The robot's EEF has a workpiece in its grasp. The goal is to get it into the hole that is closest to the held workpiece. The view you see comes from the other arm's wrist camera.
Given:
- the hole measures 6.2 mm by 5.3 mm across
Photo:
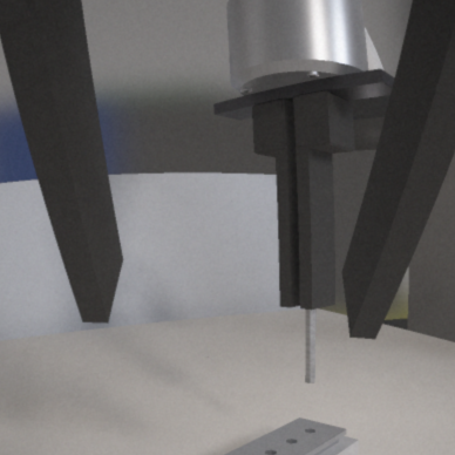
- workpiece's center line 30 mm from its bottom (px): (310, 319)
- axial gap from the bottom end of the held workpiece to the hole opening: 24.6 mm
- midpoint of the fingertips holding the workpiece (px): (307, 305)
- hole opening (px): (310, 430)
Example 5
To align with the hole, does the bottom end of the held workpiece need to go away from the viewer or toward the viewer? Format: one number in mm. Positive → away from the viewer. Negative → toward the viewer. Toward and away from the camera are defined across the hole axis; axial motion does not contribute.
0.2
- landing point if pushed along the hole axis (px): (309, 431)
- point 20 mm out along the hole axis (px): (311, 391)
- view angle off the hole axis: 68 degrees
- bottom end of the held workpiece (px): (310, 382)
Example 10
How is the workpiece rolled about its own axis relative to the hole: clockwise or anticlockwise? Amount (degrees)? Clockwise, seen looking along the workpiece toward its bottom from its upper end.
Hard to tell from this view: probably between 30 degrees clockwise and 19 degrees anticlockwise. A closer look or another angle would help.
